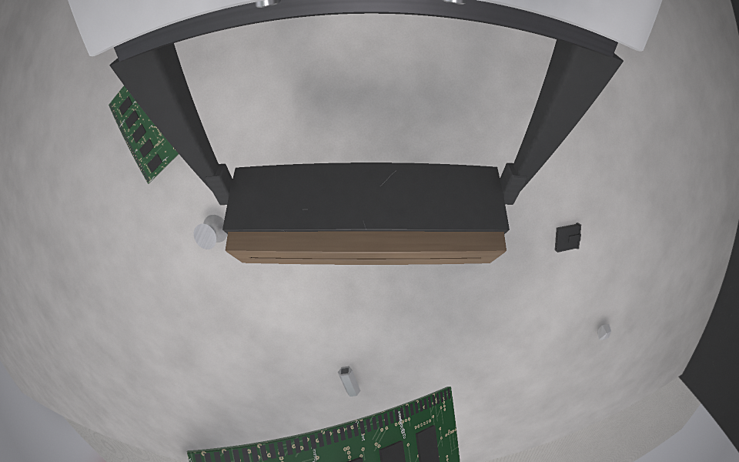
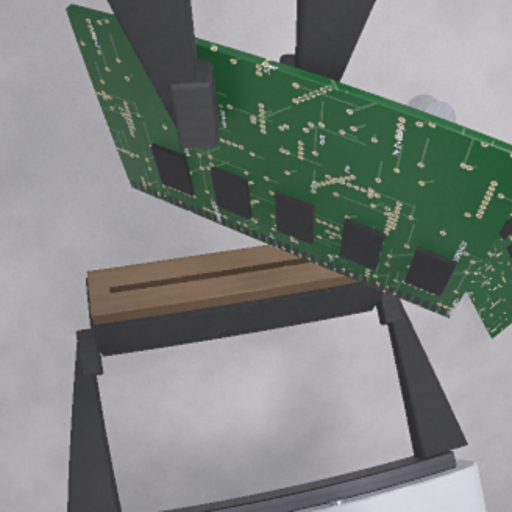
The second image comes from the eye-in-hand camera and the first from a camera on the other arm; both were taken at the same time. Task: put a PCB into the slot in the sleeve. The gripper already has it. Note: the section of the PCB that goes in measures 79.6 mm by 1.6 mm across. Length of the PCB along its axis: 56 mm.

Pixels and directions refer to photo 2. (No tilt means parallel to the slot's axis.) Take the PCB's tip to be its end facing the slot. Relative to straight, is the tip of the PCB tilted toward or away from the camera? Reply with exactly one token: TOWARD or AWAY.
AWAY
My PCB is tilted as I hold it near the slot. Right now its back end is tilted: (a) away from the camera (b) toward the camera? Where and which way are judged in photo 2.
b
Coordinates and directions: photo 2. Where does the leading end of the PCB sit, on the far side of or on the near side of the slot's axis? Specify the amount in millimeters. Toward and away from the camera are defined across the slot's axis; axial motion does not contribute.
near side, 17.2 mm
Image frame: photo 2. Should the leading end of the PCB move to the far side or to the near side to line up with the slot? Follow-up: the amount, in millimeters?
far side, 17.2 mm
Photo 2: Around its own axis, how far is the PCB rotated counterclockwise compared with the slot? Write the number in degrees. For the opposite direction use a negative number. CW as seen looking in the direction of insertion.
-39.0
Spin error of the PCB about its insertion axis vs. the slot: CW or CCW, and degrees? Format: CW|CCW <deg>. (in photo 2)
CW 39.0
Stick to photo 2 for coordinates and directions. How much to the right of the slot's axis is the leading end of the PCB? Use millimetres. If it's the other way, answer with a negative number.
9.3
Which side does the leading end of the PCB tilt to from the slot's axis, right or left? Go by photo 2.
right
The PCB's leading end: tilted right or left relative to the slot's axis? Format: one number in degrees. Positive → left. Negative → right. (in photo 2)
-7.4
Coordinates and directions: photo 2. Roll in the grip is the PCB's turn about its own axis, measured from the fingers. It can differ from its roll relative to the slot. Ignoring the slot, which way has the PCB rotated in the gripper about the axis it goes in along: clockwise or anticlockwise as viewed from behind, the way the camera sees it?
clockwise
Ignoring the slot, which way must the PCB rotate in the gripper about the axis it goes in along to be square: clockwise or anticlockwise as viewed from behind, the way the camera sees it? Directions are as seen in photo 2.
anticlockwise
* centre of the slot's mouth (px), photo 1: (365, 259)
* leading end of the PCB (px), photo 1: (352, 421)
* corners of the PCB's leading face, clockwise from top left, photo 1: (194, 449), (444, 387), (447, 387), (195, 452)
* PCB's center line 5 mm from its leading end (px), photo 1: (354, 439)
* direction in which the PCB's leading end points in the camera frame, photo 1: [-0.13, -0.94, 0.33]
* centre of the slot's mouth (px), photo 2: (241, 269)
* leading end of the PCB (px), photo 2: (282, 247)
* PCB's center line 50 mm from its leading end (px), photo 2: (275, 91)
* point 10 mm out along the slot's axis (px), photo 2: (243, 254)
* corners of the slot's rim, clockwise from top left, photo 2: (114, 286), (359, 248), (361, 253), (115, 291)
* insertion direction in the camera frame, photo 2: [-0.11, 0.52, 0.84]
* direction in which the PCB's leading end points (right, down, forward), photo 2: [0.02, 0.51, 0.86]
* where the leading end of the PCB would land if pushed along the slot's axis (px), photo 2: (263, 327)
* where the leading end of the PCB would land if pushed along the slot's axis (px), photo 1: (353, 240)
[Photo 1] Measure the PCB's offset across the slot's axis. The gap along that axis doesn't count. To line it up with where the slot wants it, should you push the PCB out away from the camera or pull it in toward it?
Push out
